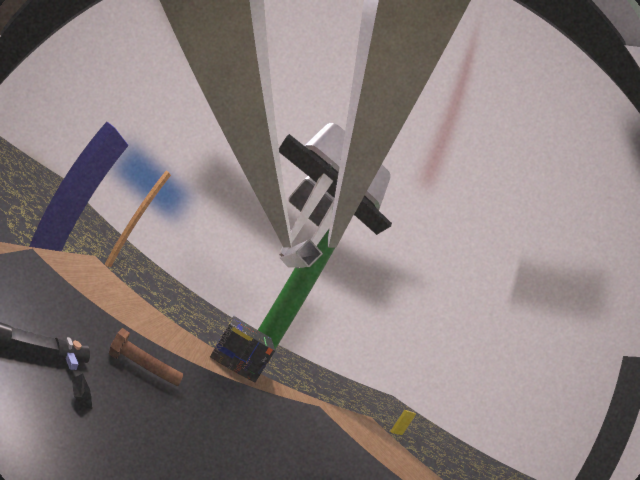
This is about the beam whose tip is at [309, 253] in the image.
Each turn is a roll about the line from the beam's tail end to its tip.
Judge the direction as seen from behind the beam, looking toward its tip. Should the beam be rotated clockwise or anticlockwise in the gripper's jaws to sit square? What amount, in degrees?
11 degrees clockwise
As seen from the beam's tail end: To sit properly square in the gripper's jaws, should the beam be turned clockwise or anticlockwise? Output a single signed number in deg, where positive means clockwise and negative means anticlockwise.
11
